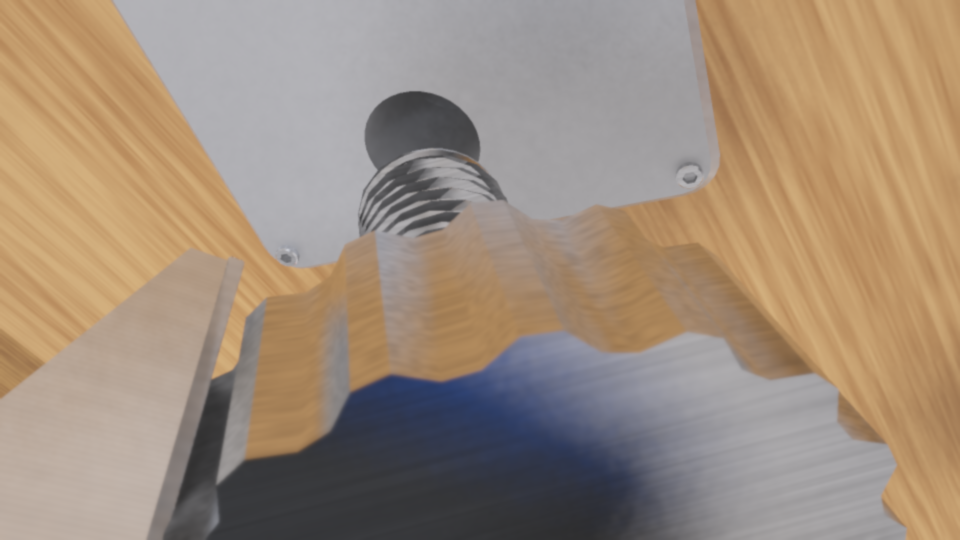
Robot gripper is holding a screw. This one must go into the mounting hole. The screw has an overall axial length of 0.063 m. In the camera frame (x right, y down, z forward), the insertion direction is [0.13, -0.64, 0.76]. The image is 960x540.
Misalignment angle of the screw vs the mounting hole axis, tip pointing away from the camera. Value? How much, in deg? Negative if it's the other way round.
15
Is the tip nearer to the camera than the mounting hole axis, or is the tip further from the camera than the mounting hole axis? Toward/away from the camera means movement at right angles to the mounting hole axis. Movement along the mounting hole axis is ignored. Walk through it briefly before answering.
Tip at (431, 215), mounting hole at (422, 145)
Gap along the axis ≈ 34.9 mm
Pushed straight in, it lands at (468, 94)
Its miss has a component of 63.0 px nearer to the camera
Scale that way ≈ 5.07 px/mm
Offset = 63.0 / 5.07 = 12.4 mm
=> nearer
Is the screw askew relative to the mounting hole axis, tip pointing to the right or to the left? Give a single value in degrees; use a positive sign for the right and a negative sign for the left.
-13
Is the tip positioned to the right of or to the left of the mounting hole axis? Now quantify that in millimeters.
right, 4.8 mm
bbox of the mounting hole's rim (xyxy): [364, 91, 480, 194]
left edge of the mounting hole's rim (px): (365, 125)
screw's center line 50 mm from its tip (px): (504, 493)
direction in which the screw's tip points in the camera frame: [-0.17, -0.50, 0.85]
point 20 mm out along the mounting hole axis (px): (398, 209)
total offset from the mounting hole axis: 13.3 mm
